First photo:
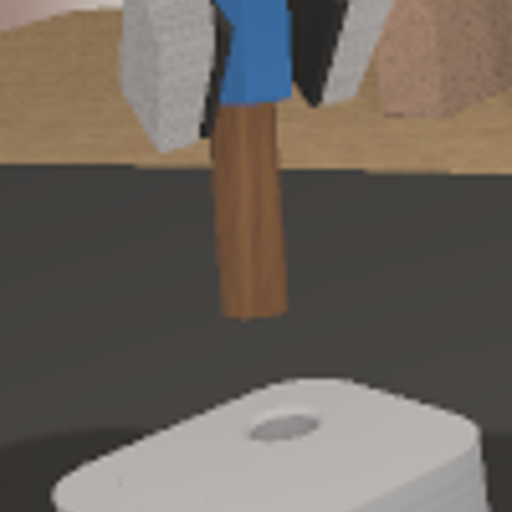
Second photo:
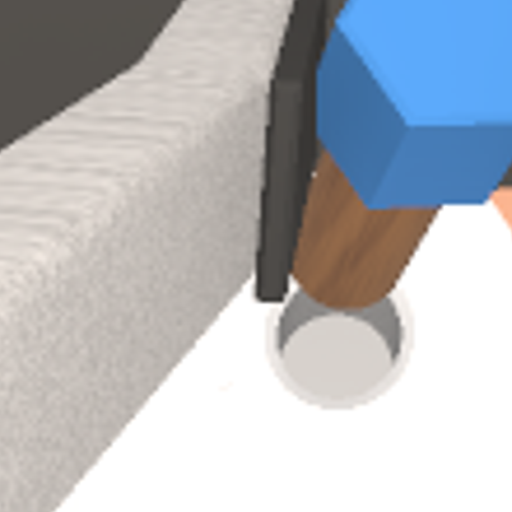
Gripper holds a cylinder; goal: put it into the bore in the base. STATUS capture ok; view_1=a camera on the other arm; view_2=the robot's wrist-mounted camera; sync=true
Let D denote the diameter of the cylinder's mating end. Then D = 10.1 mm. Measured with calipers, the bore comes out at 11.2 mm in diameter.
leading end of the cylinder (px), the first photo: (255,311)
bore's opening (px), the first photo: (283,423)
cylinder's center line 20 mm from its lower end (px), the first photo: (246,180)
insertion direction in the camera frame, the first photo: [0.09, 0.93, 0.36]
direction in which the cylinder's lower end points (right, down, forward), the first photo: [0.03, 0.97, 0.24]
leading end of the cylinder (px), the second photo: (346,250)
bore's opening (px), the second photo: (339,332)
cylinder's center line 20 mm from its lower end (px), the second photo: (388,167)
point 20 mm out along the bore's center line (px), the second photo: (346,276)
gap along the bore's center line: 17.8 mm
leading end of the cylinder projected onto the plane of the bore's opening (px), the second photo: (341,302)
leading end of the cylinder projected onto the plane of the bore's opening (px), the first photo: (274,419)
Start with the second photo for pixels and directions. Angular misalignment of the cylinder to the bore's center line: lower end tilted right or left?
left
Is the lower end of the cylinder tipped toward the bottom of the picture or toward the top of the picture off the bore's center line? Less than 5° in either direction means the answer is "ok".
ok
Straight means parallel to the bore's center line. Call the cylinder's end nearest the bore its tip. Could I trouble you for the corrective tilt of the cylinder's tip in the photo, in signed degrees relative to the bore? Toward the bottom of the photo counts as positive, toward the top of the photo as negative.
-3°
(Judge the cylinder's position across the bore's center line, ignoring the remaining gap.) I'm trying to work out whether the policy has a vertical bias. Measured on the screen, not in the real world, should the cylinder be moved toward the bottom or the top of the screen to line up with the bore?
Bottom
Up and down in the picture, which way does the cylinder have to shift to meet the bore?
Down
